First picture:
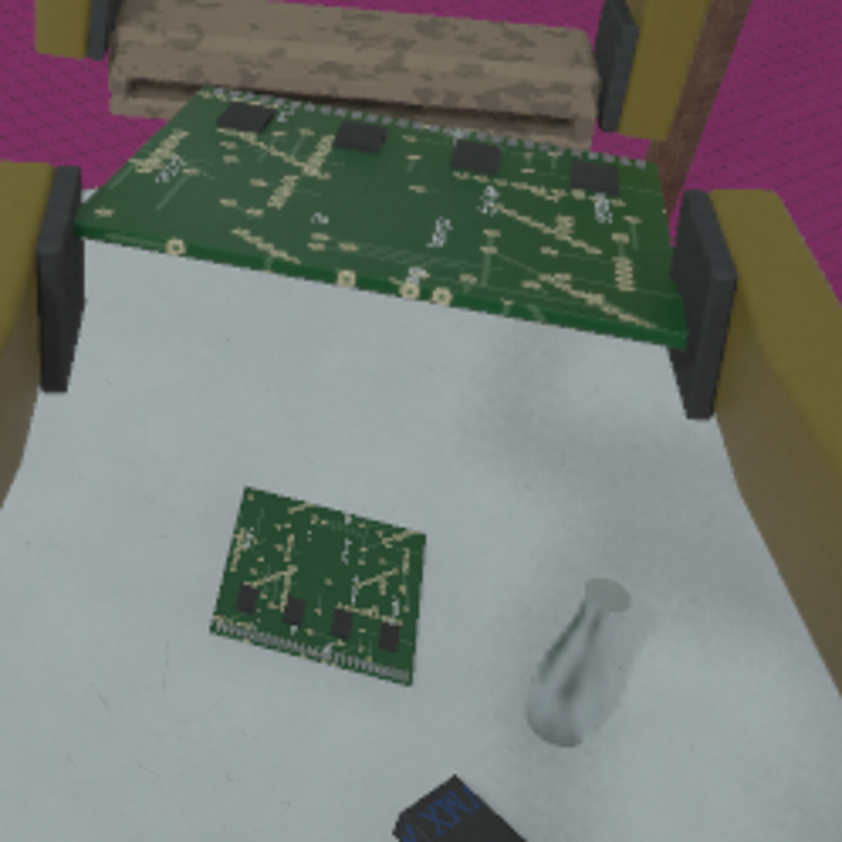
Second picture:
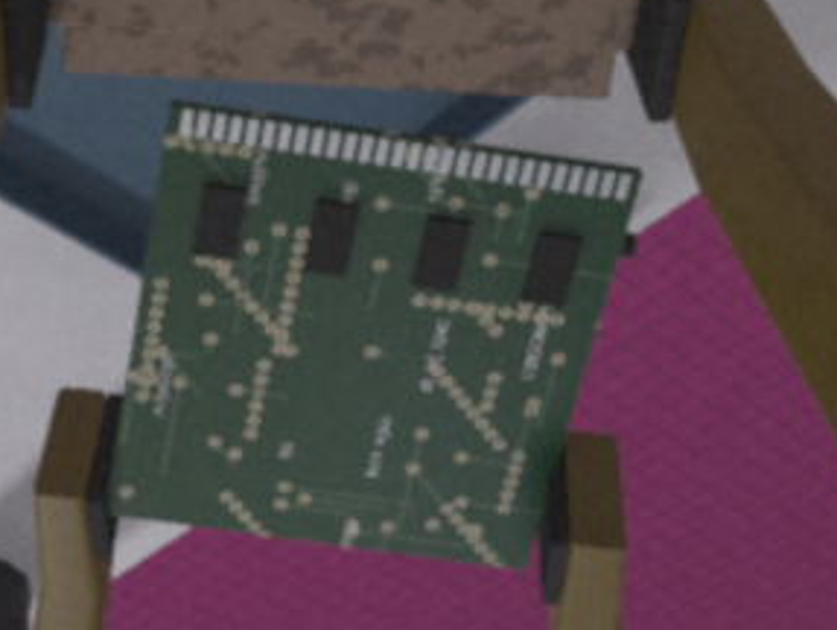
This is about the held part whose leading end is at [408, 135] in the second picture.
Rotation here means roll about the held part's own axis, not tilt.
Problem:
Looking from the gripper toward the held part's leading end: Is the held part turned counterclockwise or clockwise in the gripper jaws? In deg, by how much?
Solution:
6° clockwise

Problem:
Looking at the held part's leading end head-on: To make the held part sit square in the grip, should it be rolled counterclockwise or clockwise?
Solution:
Clockwise

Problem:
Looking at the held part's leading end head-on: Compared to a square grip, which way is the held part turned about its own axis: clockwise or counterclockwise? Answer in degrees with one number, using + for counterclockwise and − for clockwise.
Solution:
+6
